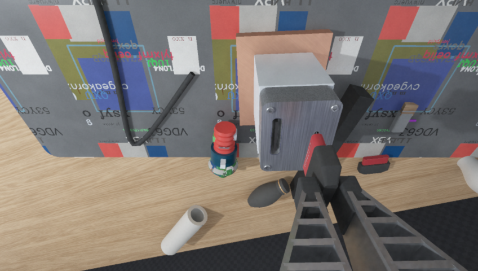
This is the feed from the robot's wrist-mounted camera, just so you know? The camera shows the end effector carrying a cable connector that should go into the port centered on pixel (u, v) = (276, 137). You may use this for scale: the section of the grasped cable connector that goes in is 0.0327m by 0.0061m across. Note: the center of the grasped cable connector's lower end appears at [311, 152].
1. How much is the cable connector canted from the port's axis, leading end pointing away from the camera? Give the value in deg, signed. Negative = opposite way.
-7

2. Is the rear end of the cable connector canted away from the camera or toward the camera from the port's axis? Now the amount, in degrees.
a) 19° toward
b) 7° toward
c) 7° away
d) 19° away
c

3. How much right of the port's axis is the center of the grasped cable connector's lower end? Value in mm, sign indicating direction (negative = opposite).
+19.6

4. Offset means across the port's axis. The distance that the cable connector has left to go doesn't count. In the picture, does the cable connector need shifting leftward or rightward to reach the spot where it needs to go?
It needs shifting leftward.

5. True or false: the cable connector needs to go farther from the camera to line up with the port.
True
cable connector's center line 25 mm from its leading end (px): [323, 189]
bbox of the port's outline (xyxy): [270, 118, 282, 154]
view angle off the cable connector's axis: 53°
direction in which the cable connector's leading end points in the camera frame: [-0.02, -0.72, 0.69]
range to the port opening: 16.7 cm
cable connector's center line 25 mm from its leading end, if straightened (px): [324, 185]
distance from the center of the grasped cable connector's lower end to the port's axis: 20.0 mm
